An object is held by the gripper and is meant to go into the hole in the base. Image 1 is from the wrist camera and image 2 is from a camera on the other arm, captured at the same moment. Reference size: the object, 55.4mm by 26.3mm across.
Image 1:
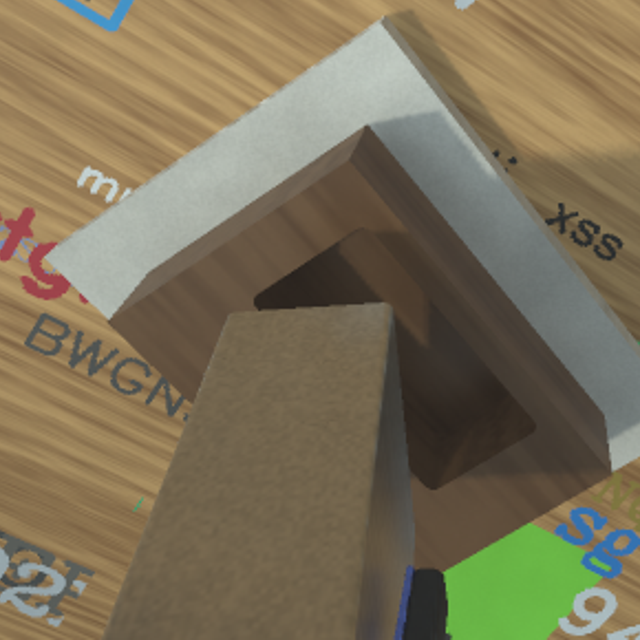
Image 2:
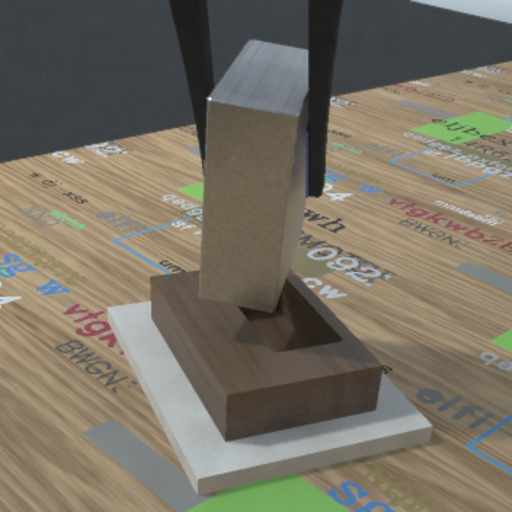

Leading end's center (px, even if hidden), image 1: x=329, y=433
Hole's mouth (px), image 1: x=400, y=366
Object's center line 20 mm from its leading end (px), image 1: x=311, y=531
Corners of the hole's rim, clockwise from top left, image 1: x=248, y=300, x=365, y=223, x=540, y=428, x=431, y=492
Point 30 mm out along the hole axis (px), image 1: x=374, y=479
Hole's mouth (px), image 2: x=278, y=309
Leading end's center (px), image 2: x=253, y=264
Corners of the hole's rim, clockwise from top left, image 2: x=217, y=281, x=281, y=273, x=344, y=341, x=273, y=353
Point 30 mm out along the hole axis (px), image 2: x=283, y=234
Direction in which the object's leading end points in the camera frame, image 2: [-0.12, 0.72, 0.69]
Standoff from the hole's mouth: 17 mm
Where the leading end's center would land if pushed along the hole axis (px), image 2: x=251, y=307
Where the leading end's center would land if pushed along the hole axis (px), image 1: x=348, y=373

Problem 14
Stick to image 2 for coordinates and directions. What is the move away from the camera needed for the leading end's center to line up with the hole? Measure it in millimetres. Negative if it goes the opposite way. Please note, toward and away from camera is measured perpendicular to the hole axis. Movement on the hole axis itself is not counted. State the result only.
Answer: -1

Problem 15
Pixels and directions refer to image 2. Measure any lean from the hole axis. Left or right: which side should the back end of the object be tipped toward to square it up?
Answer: Left

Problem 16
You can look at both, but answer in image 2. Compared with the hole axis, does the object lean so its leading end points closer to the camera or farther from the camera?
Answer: Farther

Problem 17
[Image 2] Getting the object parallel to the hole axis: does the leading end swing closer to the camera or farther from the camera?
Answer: Closer

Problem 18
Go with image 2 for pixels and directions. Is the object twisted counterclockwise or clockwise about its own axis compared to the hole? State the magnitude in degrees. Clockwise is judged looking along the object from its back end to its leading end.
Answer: 33.9 degrees clockwise

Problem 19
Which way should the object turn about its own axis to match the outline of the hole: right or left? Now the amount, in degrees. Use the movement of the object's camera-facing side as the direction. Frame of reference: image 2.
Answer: 33.9 degrees right

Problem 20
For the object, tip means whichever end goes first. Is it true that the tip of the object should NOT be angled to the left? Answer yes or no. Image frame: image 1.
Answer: yes

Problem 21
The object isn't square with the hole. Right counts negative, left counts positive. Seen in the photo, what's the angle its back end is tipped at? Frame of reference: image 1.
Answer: -5.3°
